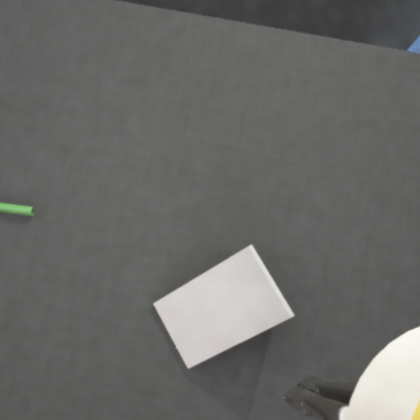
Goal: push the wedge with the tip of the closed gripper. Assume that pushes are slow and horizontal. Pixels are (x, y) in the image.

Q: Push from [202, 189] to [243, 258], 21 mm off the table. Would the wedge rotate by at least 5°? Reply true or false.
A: true
